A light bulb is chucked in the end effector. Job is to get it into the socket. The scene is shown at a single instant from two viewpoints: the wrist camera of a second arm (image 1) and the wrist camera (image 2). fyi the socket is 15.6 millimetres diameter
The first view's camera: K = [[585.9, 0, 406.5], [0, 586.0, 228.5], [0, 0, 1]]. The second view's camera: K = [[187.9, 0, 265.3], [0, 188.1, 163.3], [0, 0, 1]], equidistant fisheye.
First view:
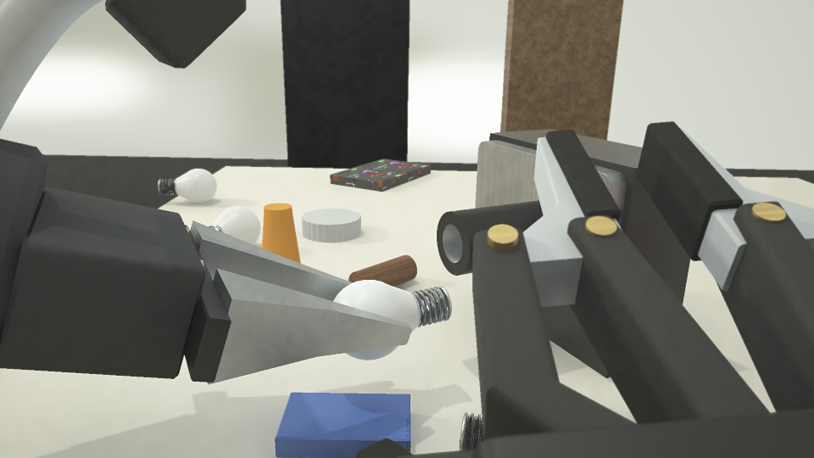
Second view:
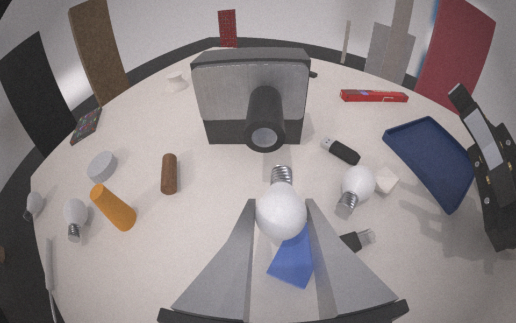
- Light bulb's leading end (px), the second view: (281, 170)
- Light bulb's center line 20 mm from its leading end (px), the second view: (281, 197)
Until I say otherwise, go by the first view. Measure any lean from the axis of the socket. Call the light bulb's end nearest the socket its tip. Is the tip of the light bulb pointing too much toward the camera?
Yes
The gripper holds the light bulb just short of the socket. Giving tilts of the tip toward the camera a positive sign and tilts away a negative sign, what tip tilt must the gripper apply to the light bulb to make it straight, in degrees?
-3°
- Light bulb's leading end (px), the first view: (444, 303)
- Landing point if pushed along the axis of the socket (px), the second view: (280, 159)
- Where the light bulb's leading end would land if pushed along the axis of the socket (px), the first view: (464, 298)
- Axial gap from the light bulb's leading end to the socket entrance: 9 mm
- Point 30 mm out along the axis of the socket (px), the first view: (383, 254)
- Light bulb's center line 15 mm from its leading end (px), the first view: (409, 310)
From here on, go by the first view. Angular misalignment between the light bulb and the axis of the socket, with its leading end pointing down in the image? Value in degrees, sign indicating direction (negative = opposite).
-1
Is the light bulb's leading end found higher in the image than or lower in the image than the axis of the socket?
Lower
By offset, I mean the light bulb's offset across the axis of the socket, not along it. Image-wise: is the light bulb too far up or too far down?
Too far down
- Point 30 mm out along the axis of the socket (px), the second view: (263, 177)
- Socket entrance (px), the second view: (264, 138)
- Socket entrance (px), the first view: (452, 243)
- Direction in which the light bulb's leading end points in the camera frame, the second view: [0.05, -0.77, 0.64]
